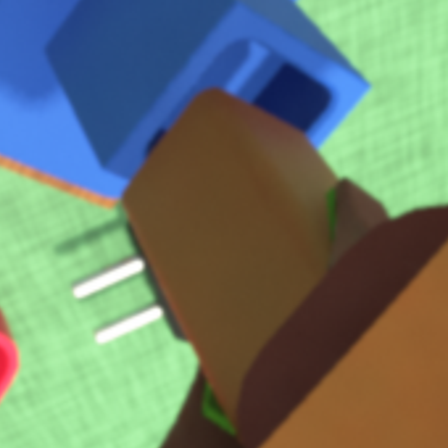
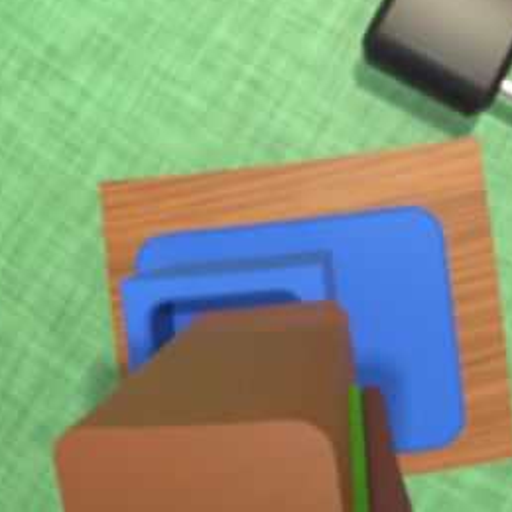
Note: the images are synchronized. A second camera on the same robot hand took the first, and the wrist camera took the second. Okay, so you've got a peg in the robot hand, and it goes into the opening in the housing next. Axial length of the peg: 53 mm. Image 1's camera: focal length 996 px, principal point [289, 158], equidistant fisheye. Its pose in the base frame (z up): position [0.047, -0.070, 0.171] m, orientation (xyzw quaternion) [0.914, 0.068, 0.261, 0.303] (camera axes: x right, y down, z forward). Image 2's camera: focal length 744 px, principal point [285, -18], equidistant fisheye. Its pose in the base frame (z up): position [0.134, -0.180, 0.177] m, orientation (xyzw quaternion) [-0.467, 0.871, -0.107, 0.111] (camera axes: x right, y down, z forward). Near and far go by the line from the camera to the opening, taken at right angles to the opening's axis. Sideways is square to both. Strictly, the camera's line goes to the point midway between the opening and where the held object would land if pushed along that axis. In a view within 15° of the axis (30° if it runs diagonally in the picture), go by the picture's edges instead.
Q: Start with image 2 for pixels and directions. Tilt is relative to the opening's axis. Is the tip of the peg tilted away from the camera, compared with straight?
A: No
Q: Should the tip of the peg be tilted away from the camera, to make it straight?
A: Yes
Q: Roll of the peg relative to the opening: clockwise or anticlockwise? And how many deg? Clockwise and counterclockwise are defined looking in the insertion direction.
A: anticlockwise, 1°
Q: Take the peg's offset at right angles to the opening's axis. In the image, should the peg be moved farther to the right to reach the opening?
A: No
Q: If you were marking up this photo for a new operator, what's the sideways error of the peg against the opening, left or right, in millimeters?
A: Right, 6.6 mm
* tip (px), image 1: [217, 171]
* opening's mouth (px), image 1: [243, 127]
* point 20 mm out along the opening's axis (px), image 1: [301, 207]
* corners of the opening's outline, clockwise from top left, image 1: [239, 34], [342, 96], [248, 207], [138, 160]
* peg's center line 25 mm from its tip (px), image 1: [282, 275]
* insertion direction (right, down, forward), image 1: [-0.44, -0.59, 0.68]
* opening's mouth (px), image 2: [230, 373]
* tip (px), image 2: [276, 380]
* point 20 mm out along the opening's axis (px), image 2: [205, 405]
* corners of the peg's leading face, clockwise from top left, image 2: [187, 312], [346, 296], [366, 442], [210, 455]
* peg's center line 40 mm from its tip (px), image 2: [230, 489]
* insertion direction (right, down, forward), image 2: [0.09, 0.29, 0.95]
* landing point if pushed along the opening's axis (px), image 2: [278, 376]
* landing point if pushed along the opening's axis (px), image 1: [209, 160]
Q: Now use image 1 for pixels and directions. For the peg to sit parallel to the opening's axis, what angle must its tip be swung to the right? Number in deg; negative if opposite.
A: 0
